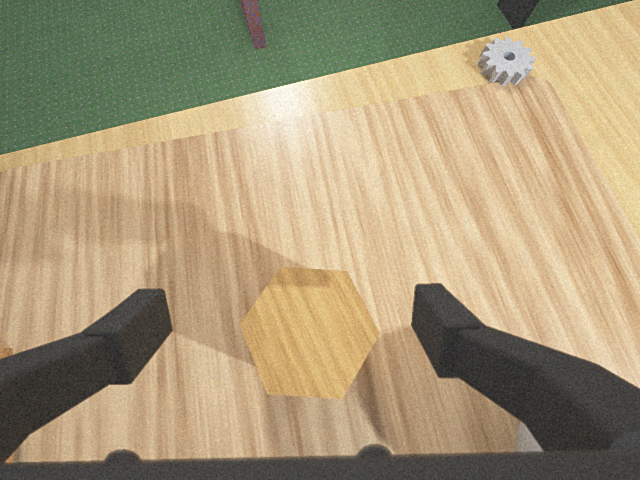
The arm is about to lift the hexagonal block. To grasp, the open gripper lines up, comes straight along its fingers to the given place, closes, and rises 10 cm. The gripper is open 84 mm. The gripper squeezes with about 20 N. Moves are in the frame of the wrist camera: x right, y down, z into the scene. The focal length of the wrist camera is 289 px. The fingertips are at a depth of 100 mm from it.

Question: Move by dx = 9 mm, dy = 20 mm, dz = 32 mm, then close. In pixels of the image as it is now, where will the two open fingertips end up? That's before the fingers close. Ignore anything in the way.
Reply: [226, 336] and [410, 333]

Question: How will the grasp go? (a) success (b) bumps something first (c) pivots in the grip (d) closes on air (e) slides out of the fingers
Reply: a
